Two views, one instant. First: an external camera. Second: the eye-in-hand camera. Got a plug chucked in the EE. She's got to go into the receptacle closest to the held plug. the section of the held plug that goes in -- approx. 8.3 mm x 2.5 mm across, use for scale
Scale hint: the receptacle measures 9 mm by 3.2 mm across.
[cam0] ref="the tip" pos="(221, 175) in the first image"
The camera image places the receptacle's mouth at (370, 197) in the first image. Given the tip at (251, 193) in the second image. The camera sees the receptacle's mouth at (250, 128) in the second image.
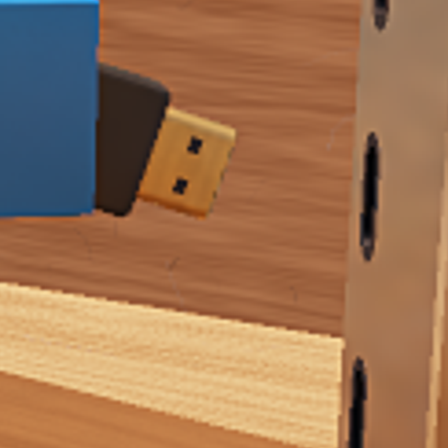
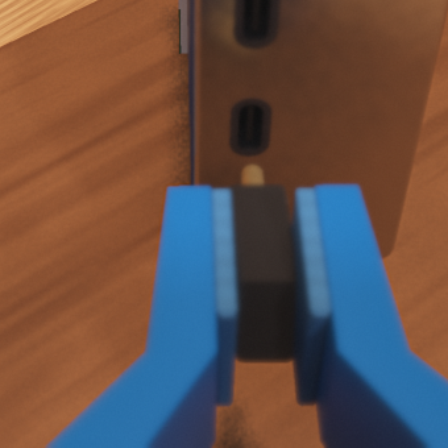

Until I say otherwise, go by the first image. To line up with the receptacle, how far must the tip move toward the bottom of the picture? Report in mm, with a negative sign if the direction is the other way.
2.0
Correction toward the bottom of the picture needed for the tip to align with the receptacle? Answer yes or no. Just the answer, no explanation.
Yes
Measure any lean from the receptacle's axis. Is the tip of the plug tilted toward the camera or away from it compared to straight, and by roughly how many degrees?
Away from the camera, 2°
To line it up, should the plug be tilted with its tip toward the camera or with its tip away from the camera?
Tilt it 2° with its tip toward the camera.
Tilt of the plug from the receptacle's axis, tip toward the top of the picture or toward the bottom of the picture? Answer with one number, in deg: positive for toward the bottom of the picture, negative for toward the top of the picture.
18
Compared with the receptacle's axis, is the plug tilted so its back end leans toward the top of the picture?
Yes
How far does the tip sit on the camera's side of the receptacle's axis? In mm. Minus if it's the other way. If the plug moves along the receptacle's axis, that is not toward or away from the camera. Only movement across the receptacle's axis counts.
-0.4
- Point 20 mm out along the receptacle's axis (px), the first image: (141, 199)
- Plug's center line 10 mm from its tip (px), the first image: (112, 140)
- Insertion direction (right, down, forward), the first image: [1.00, -0.02, 0.05]
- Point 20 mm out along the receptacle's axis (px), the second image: (259, 248)
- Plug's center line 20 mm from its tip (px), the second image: (262, 292)
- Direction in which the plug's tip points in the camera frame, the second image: [0.04, -0.44, 0.90]
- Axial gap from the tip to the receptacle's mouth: 13.0 mm
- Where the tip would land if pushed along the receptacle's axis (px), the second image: (245, 118)
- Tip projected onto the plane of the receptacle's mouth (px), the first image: (369, 174)
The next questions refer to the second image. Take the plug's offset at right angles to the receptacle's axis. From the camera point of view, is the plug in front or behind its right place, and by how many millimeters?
In front, 2.0 mm
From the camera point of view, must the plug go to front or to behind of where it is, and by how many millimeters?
To behind, 2.0 mm
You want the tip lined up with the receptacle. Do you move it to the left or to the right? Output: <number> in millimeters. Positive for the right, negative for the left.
0.5
